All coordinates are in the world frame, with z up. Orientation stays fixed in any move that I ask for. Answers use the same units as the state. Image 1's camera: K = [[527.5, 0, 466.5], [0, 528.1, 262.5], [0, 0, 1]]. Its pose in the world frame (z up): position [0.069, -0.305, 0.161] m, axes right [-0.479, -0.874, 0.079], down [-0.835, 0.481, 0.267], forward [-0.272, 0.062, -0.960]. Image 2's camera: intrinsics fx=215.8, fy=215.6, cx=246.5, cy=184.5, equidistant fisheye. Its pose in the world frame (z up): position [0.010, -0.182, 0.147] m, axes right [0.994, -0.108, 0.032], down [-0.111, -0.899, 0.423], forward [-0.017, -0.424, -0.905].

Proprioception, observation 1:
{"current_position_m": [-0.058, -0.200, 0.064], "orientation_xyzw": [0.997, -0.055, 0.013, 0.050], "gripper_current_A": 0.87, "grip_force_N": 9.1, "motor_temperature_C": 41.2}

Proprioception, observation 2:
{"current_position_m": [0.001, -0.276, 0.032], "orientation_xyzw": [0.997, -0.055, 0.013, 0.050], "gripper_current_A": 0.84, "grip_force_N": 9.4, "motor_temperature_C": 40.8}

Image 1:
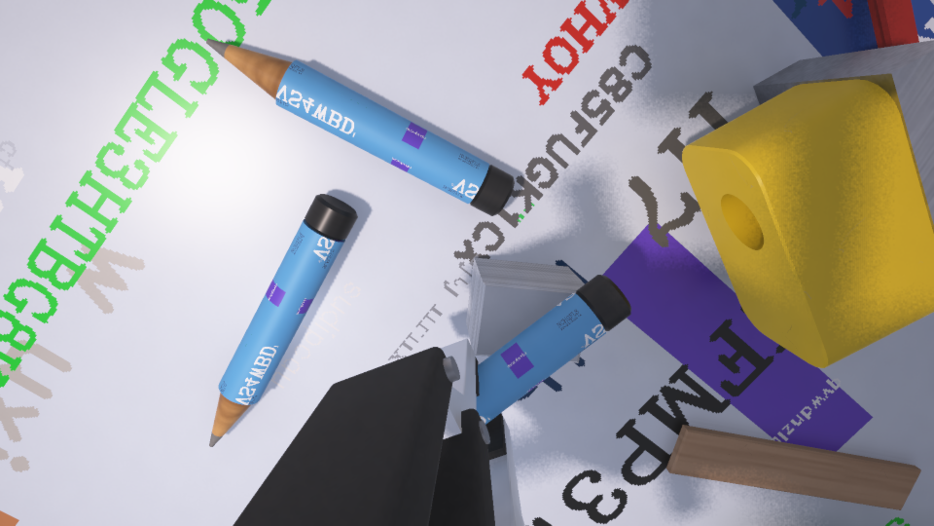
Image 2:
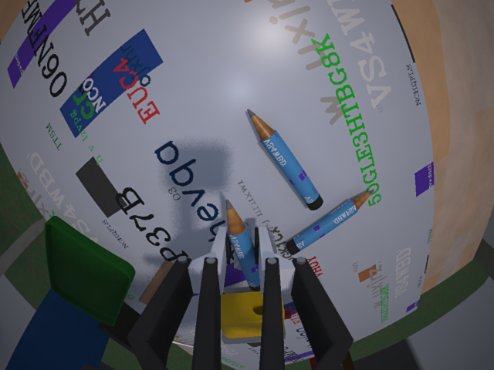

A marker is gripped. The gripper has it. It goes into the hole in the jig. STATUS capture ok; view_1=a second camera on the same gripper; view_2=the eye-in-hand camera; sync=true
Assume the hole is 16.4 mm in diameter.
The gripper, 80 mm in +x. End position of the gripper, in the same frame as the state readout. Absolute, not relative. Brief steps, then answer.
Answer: Now at [0.001, -0.276, 0.032]
Move by [0.080, 0.000, 0.000]
x: 0.001 + 0.080 = 0.081
y: -0.276 + 0.000 = -0.276
z: 0.032 + 0.000 = 0.032
Final answer: [0.081, -0.276, 0.032]
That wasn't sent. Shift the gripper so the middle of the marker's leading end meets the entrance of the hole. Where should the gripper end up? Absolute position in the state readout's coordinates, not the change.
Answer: [0.002, -0.312, 0.032]
